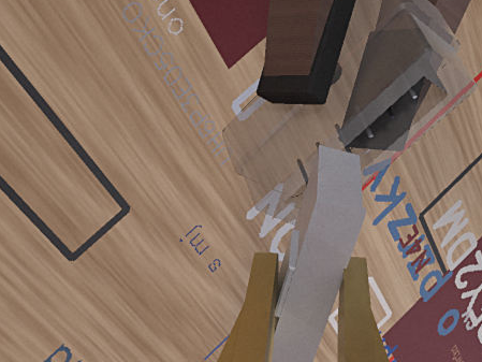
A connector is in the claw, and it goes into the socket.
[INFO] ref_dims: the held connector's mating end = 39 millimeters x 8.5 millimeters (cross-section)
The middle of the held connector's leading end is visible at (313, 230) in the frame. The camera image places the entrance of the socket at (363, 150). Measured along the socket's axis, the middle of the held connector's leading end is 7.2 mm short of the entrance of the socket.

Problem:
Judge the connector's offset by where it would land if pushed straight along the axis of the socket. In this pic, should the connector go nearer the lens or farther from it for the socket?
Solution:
Nearer
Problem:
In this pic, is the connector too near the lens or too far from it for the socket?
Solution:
Too far
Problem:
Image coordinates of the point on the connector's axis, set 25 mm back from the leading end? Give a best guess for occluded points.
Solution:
(310, 295)
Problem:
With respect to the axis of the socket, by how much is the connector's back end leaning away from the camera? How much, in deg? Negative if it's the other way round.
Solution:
-29
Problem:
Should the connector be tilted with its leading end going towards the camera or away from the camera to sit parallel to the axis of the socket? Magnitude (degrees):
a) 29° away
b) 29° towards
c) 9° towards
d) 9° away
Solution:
b
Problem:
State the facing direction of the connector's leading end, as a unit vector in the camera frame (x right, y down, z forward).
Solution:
[0.05, -0.55, 0.83]
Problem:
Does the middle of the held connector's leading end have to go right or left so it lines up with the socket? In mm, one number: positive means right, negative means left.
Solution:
+16.4
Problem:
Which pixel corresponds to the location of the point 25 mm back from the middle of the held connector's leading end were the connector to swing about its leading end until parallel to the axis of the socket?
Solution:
(352, 326)
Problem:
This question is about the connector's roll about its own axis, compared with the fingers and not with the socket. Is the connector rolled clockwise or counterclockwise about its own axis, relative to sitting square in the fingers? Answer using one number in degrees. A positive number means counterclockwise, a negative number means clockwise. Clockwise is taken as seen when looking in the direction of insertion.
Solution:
-13
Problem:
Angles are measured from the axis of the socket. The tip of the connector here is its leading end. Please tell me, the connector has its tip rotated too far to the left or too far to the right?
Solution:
Too far to the right.
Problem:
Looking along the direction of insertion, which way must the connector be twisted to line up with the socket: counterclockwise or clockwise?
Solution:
clockwise
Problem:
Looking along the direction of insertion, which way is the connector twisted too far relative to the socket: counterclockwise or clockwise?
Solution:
counterclockwise
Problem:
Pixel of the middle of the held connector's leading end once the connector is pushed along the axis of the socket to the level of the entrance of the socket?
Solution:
(303, 205)
